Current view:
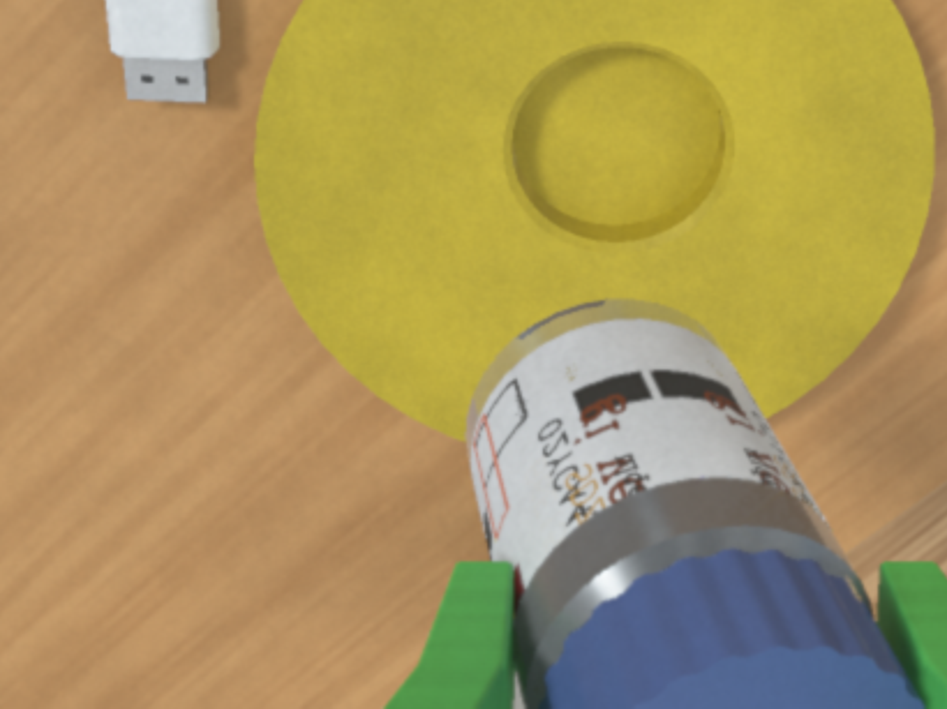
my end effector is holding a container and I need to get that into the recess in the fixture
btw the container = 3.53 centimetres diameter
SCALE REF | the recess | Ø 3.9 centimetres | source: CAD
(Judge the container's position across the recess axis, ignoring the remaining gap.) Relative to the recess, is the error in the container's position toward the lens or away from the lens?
Away from the lens
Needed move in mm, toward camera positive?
2.4 mm
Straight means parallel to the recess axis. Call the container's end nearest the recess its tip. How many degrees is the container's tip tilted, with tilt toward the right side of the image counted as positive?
-11°
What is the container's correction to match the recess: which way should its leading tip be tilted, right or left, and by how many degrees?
Right, 11 degrees
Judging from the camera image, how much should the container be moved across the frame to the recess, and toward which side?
6.8 mm toward the right
